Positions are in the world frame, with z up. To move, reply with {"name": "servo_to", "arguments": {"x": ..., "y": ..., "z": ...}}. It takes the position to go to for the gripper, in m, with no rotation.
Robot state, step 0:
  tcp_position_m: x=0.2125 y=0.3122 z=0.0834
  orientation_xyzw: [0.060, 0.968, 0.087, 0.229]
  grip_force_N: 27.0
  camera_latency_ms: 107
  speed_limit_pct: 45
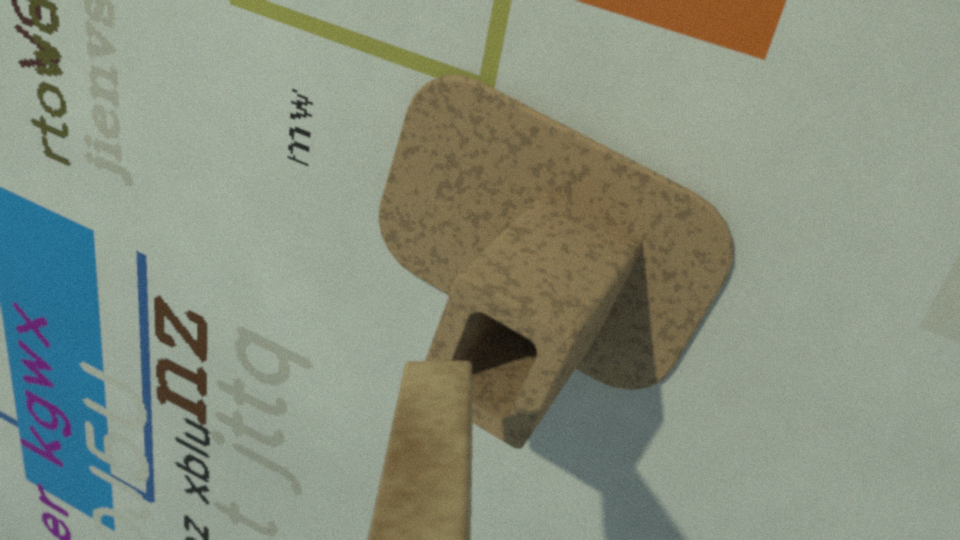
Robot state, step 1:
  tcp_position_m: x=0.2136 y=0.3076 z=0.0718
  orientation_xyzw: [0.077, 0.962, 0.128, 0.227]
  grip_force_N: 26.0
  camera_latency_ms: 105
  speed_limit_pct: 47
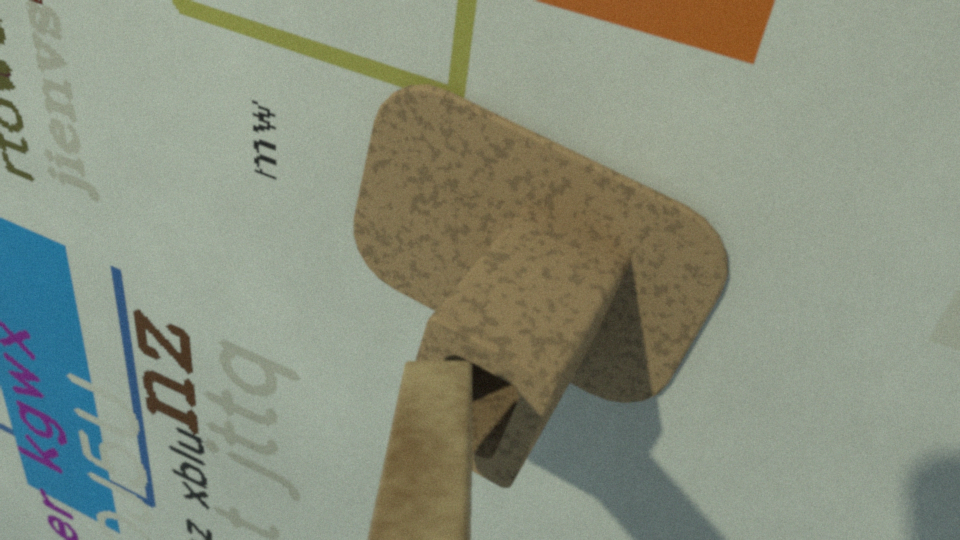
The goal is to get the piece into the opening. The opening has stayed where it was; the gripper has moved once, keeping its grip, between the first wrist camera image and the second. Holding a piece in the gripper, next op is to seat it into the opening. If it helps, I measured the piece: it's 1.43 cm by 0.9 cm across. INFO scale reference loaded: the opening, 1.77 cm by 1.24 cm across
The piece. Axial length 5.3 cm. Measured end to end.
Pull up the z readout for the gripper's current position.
0.0718
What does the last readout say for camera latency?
105 ms
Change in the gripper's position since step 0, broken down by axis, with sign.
x=0.0011 y=-0.0046 z=-0.0116
